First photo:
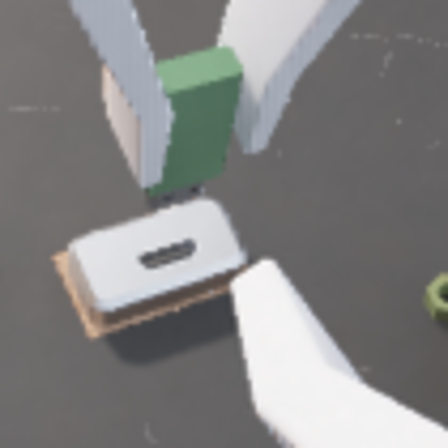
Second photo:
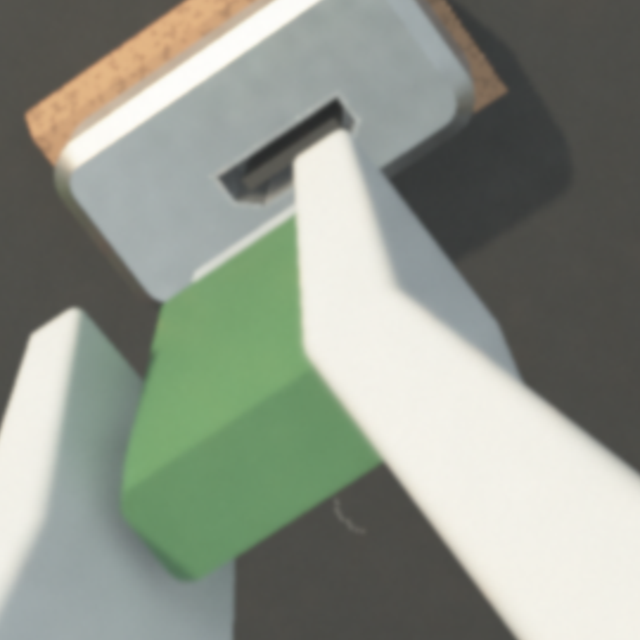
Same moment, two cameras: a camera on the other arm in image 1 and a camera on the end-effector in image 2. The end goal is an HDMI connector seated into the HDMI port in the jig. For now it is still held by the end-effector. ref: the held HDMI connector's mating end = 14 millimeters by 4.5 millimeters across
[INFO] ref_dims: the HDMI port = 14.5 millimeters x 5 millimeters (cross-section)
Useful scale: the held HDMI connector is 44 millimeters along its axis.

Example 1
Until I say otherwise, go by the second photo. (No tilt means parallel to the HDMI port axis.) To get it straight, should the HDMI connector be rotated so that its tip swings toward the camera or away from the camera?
Toward the camera

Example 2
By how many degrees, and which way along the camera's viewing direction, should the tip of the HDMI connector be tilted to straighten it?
2° toward the camera

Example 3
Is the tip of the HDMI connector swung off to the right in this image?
No.

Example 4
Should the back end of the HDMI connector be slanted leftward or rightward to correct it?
It should be slanted leftward.
